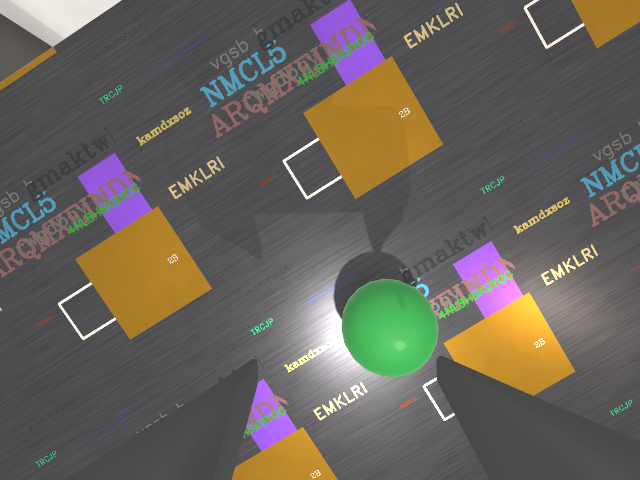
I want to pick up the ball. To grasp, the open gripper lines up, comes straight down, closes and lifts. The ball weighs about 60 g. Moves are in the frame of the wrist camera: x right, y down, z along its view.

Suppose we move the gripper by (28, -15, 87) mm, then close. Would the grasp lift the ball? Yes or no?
Yes

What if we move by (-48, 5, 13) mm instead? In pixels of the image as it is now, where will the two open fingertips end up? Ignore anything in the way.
(158, 368) and (319, 366)

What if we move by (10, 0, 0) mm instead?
(281, 371) and (460, 368)

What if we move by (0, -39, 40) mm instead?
(272, 266) and (408, 263)

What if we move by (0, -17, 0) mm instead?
(257, 330) and (436, 327)

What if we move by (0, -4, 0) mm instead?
(257, 361) and (436, 358)

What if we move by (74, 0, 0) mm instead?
(439, 371) and (618, 368)

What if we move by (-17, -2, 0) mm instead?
(216, 366) and (394, 364)

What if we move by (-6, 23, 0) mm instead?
(242, 427) and (421, 424)
